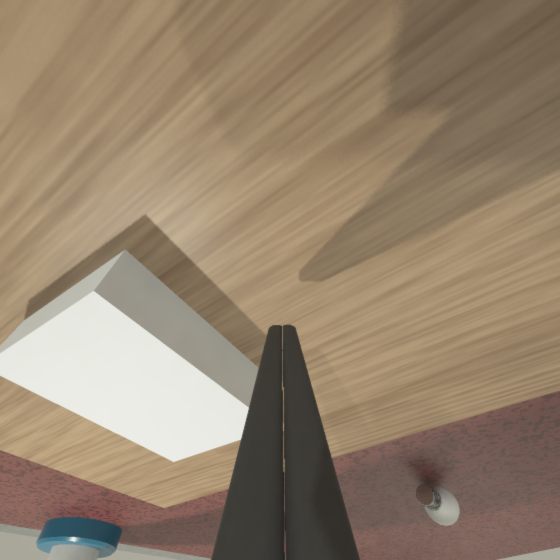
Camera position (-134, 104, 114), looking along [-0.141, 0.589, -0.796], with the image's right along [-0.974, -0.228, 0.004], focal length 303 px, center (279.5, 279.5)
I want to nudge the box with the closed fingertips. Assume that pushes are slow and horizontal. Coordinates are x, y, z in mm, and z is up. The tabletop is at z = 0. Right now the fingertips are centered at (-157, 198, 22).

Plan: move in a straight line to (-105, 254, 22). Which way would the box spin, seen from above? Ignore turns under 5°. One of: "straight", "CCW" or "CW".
straight

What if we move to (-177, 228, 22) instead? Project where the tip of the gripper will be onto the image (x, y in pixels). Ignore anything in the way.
(306, 376)
